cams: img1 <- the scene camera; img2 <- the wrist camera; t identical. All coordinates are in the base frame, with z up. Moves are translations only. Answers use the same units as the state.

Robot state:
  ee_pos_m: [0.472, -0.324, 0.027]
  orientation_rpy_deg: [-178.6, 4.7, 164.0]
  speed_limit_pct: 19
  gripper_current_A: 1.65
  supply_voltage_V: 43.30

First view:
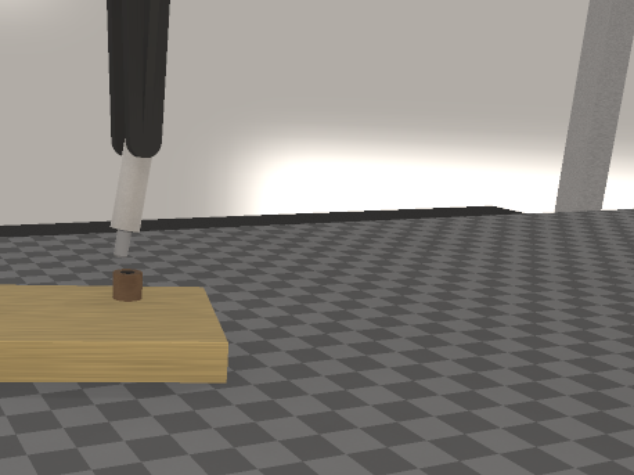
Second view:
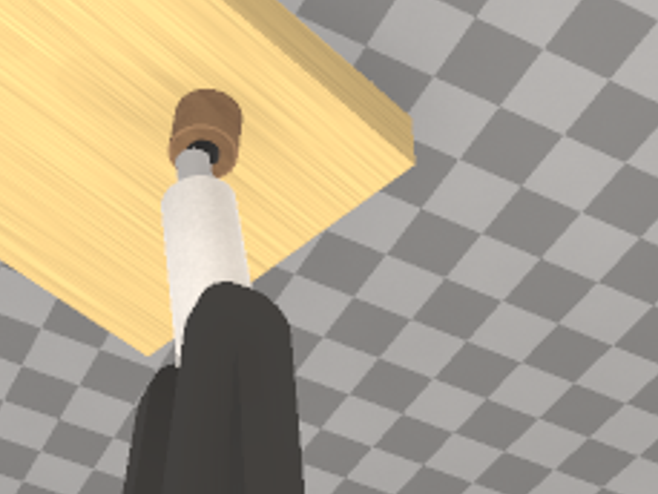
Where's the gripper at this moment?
[0.472, -0.324, 0.027]
